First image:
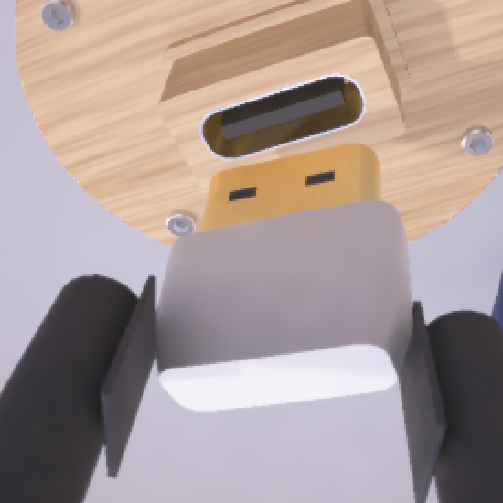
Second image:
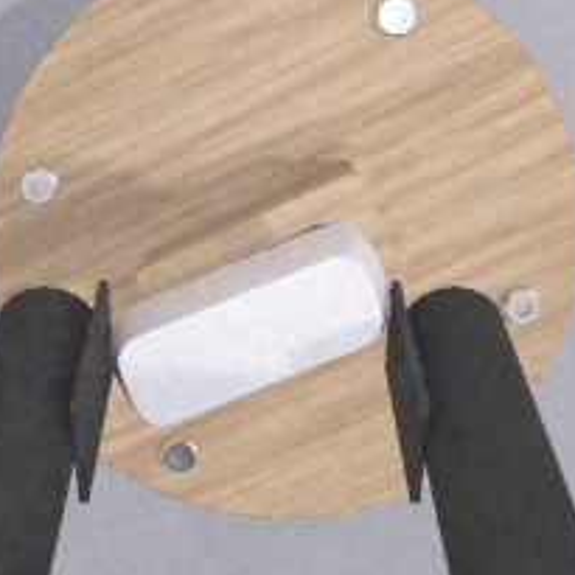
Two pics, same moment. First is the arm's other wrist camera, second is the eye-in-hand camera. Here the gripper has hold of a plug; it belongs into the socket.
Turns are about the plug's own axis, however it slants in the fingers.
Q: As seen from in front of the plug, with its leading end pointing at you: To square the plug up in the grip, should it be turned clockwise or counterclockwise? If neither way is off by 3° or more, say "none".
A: Counterclockwise

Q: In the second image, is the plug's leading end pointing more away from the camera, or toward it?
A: Away
